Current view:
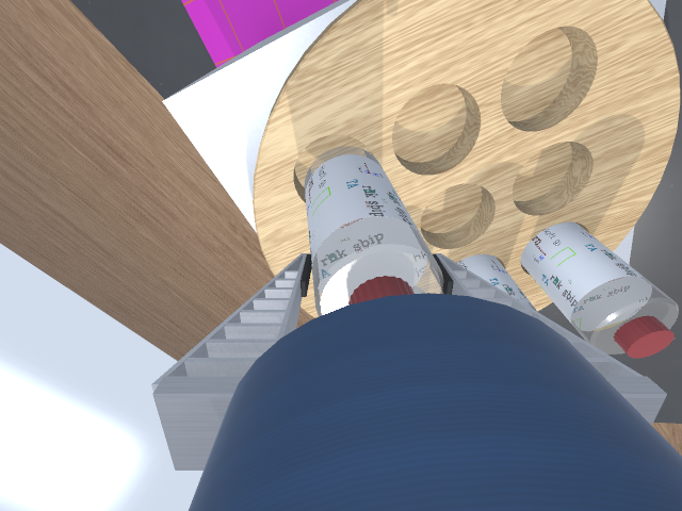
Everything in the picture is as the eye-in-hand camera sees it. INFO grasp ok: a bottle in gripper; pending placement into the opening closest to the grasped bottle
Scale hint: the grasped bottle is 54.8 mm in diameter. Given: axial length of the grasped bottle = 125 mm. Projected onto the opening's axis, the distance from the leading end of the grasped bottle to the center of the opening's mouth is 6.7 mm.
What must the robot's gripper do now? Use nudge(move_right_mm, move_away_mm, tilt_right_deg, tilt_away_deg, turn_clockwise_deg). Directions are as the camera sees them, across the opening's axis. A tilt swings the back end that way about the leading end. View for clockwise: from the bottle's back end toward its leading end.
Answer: nudge(-4.7, -3.5, -2, 0, 0)

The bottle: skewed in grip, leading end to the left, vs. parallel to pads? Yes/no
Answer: Yes
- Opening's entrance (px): (336, 177)
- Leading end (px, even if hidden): (344, 184)
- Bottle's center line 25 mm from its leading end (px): (350, 202)
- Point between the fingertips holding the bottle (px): (370, 260)
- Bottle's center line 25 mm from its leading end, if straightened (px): (348, 202)
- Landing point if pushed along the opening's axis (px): (343, 180)
